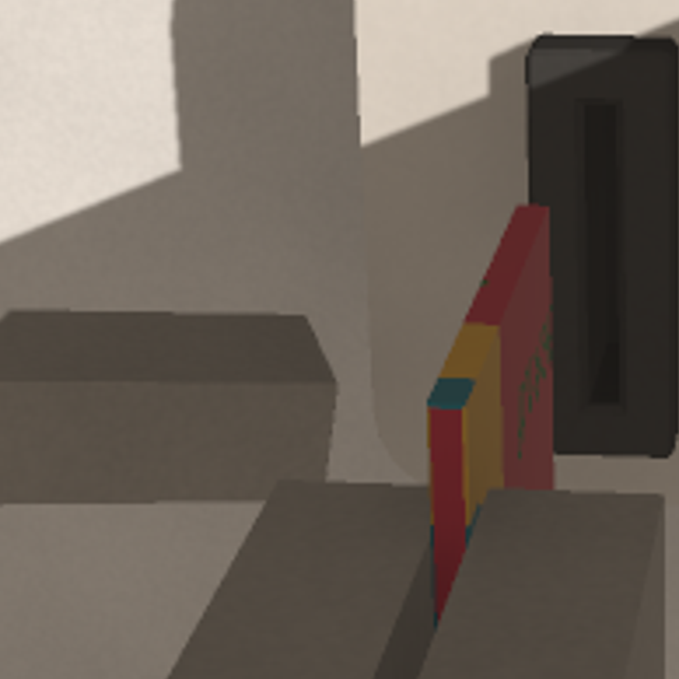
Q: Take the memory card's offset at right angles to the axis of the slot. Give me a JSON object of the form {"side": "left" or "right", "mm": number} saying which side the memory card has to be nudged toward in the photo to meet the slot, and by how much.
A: {"side": "right", "mm": 1.6}
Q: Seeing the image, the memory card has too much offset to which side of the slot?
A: The left
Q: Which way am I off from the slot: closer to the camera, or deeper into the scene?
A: Closer to the camera.
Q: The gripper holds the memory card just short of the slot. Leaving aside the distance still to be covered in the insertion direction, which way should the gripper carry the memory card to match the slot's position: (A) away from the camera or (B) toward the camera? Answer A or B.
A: A
